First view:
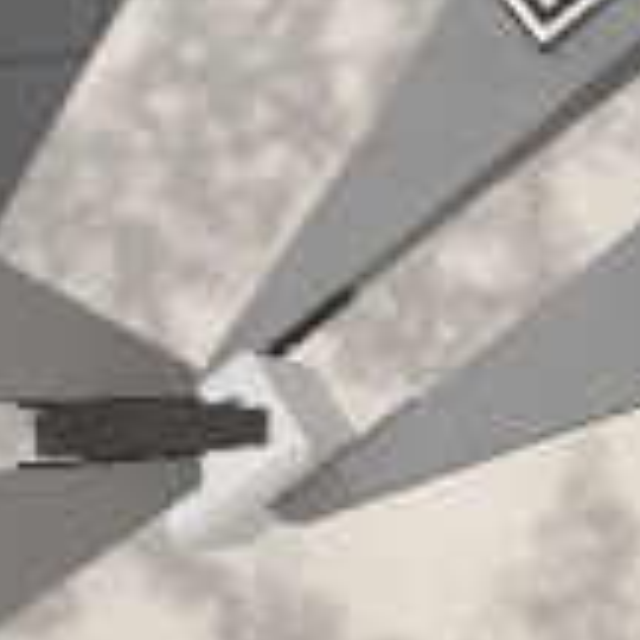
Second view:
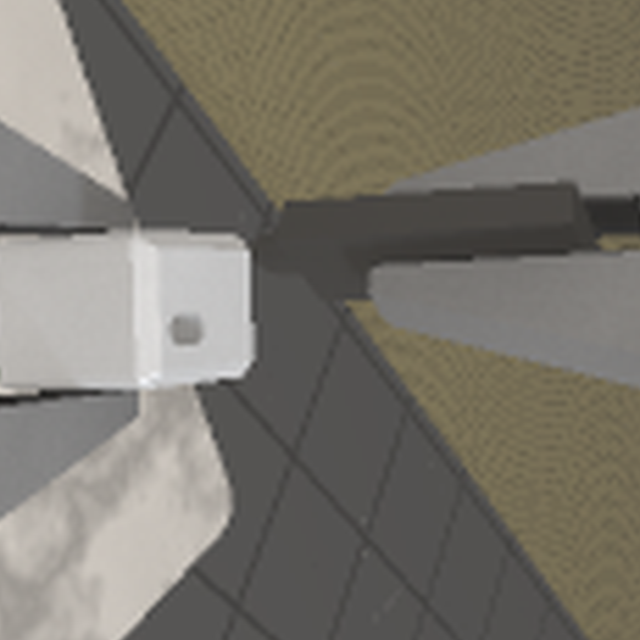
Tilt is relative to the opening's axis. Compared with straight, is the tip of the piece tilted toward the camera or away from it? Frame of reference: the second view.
The tip is tilted 2.2° toward the camera.
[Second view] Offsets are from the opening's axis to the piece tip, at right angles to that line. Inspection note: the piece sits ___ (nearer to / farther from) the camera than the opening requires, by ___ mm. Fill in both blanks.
Nearer to, 6 mm
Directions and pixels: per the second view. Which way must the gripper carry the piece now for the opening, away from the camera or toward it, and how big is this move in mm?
Away from the camera, 6 mm.
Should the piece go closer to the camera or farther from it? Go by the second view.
Farther
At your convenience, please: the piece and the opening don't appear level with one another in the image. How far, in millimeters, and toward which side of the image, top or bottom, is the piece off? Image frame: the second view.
Toward the top, 8 mm
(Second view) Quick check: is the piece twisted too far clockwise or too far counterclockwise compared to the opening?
clockwise
